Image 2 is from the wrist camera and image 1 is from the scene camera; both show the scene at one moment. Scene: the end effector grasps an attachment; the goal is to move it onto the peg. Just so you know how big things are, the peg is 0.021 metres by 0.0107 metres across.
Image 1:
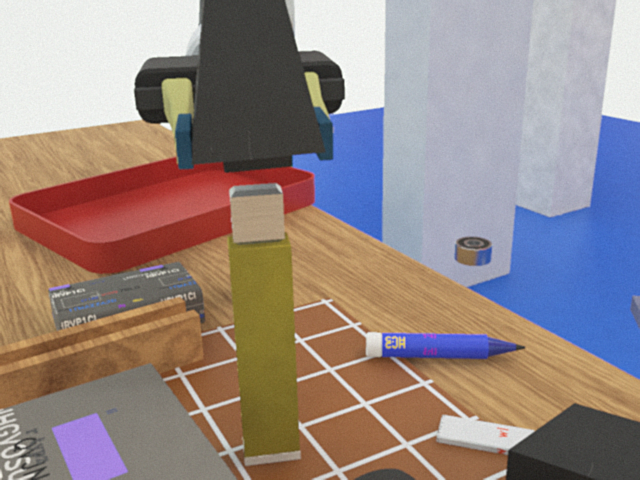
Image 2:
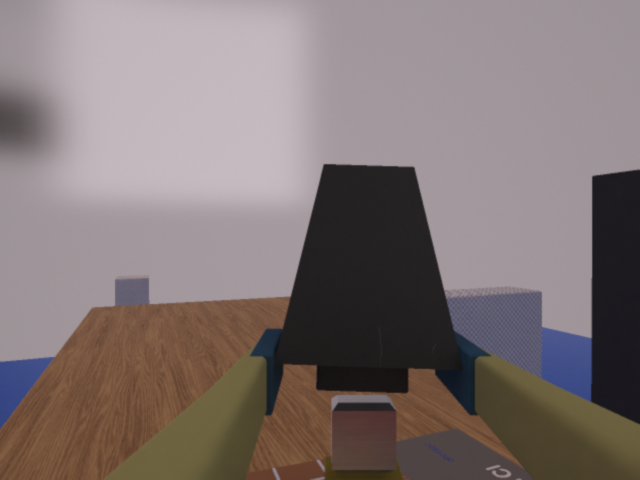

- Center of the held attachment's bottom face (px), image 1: [257, 162]
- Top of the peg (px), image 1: [255, 187]
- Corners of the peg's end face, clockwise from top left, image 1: [234, 186], [275, 183], [277, 188], [234, 191]
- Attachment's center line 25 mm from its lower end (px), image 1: [252, 103]
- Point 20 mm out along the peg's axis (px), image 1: [252, 138]
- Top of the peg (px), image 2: [362, 398]
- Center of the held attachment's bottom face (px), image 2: [359, 384]
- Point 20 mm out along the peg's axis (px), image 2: [362, 339]
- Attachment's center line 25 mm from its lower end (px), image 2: [361, 305]
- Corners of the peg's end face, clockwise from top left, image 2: [337, 395], [386, 394], [389, 402], [338, 402]
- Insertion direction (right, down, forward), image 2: [0.00, 1.00, 0.01]
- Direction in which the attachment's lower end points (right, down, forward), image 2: [-0.03, 1.00, -0.09]
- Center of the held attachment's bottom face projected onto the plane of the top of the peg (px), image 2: [359, 409]
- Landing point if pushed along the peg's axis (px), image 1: [258, 180]

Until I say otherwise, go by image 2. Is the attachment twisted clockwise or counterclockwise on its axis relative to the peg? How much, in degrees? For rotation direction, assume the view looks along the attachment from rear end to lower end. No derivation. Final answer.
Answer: Clockwise, 0.2°

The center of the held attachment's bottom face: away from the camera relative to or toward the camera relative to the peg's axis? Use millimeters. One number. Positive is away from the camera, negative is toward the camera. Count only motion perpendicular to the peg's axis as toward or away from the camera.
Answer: -9.0

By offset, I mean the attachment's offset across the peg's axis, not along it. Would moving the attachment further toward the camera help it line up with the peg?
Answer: No

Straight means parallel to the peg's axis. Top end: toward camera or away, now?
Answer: away

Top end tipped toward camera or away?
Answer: away

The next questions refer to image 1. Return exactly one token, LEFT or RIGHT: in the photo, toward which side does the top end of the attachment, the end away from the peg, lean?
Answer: LEFT
